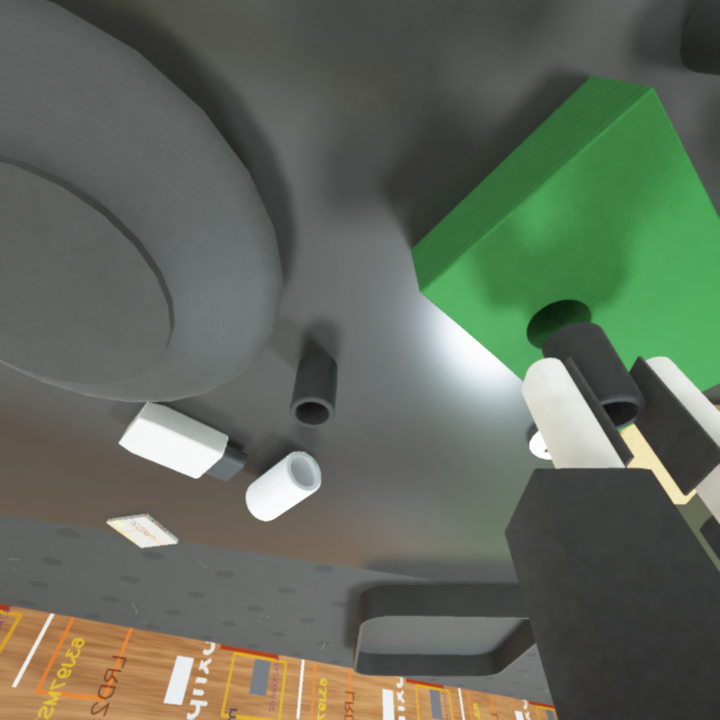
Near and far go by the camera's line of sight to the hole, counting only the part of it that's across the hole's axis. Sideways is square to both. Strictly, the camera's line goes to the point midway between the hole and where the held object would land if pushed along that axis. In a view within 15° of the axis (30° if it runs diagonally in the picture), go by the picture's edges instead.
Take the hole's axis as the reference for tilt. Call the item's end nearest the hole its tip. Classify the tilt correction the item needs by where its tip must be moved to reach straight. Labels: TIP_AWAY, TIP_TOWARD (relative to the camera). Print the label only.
TIP_AWAY
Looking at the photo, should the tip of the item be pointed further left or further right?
It should be pointed further left.
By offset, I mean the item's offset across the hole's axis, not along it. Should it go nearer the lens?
Yes
